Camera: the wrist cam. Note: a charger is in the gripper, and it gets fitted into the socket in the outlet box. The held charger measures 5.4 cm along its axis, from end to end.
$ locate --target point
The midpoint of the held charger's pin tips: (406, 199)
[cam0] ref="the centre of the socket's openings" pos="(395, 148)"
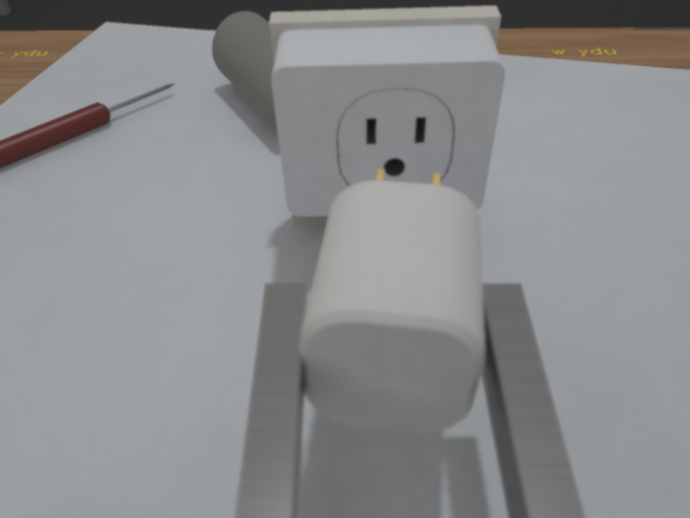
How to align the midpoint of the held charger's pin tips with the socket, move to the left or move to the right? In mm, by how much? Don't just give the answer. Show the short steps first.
Tip at (406, 199), socket at (395, 148)
Gap along the axis ≈ 22.8 mm
Pushed straight in, it lands at (400, 147)
Its miss has a component of 5.5 px to the right
Scale that way ≈ 3.8 px/mm
Offset = 5.5 / 3.8 = 1.4 mm
Answer: 1.4 mm left
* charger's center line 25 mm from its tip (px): (399, 271)
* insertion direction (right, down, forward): [0.00, -0.74, 0.67]
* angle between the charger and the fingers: 7°
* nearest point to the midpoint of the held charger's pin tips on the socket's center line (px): (400, 200)
